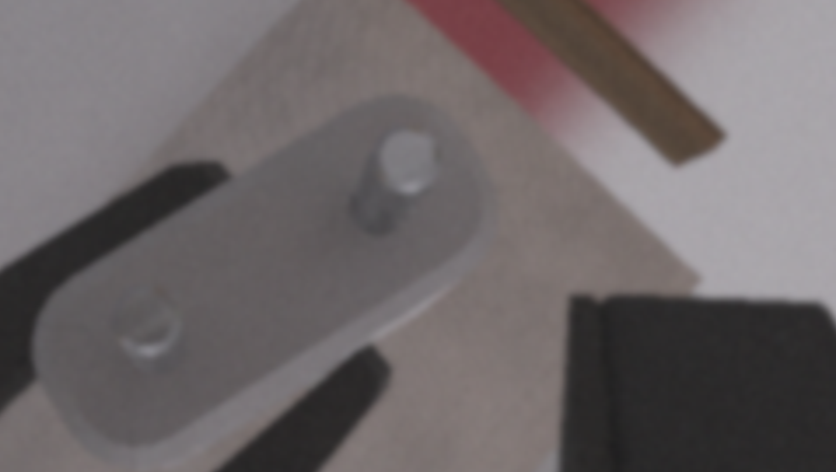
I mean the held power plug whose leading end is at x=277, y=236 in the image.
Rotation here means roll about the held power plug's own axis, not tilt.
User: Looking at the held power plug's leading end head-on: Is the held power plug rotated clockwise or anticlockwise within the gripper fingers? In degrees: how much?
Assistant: clockwise, 8 deg
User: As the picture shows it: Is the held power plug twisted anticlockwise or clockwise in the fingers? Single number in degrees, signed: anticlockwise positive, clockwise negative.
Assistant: -8
